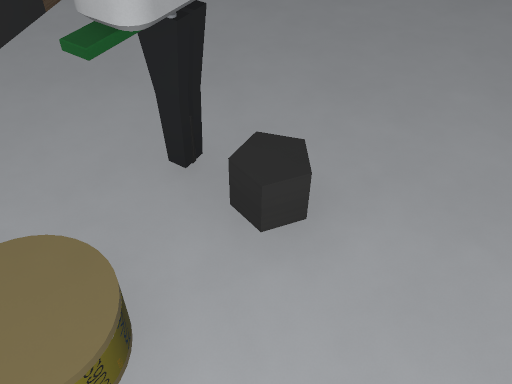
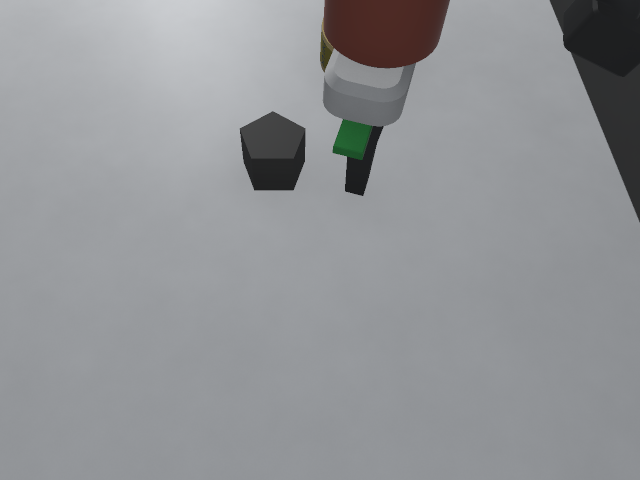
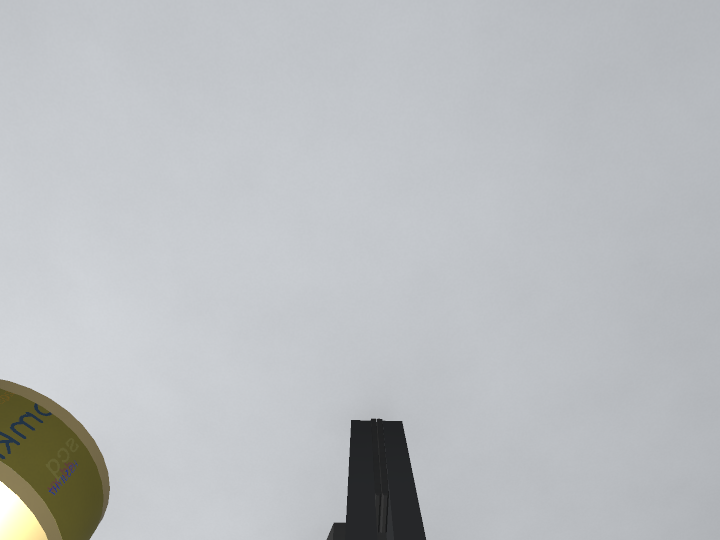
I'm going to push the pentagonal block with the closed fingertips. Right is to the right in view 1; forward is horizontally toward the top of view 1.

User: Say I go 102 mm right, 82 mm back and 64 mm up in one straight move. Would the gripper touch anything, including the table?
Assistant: Yes.
